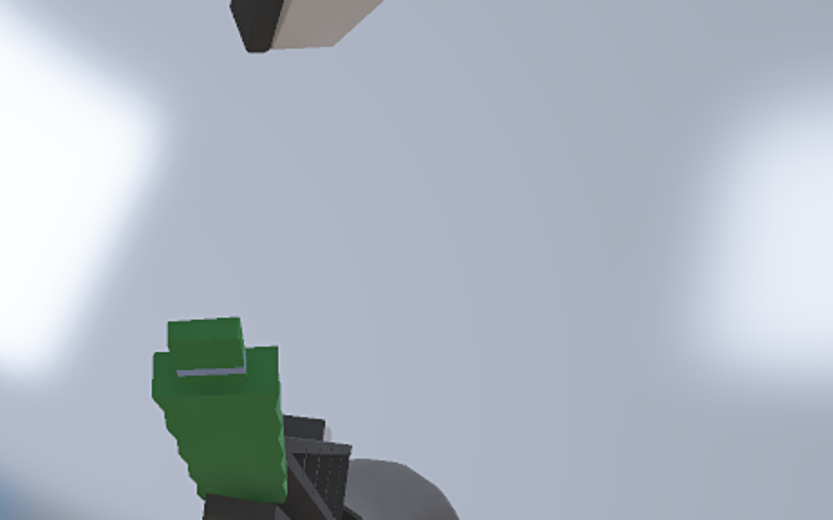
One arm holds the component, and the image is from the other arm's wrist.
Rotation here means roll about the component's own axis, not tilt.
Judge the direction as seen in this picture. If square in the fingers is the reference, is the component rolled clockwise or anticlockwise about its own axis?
anticlockwise
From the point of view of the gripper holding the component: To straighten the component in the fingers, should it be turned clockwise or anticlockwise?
anticlockwise
